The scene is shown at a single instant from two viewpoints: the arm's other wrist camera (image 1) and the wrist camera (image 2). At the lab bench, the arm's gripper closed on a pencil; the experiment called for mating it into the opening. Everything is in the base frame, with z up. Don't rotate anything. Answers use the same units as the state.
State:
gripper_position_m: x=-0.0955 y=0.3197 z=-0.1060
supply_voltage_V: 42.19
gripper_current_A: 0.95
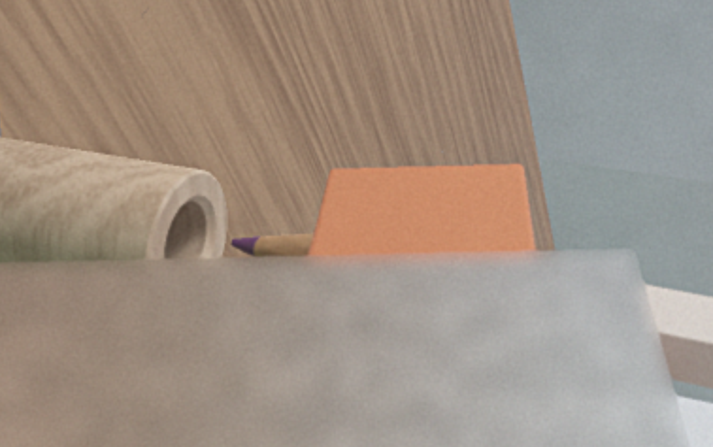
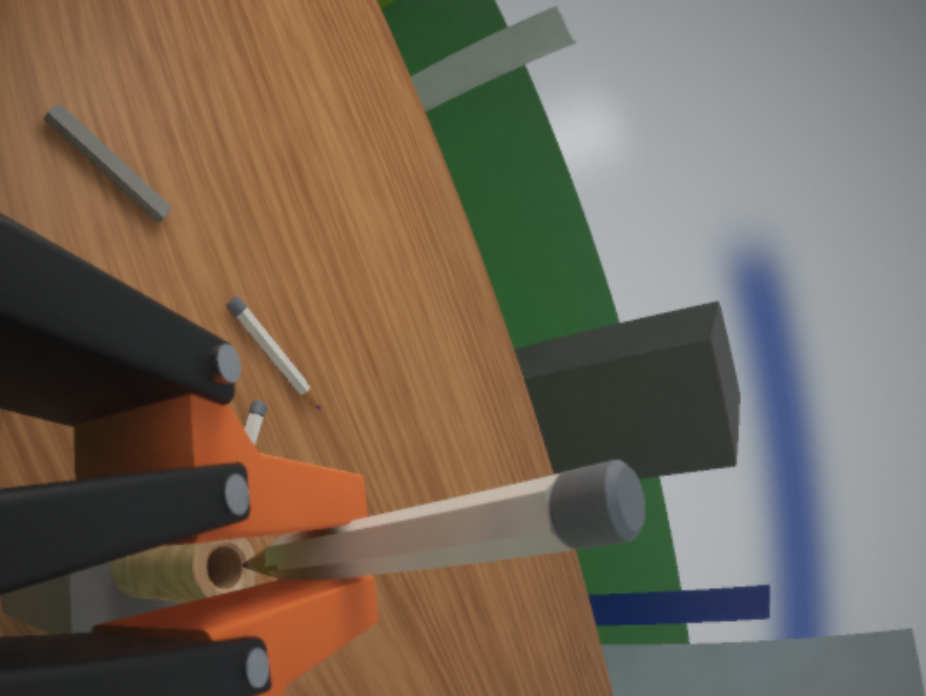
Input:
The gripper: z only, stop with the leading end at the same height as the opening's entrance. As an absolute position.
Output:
x=-0.0955 y=0.3197 z=-0.1117
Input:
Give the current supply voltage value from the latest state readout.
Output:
42.19 V
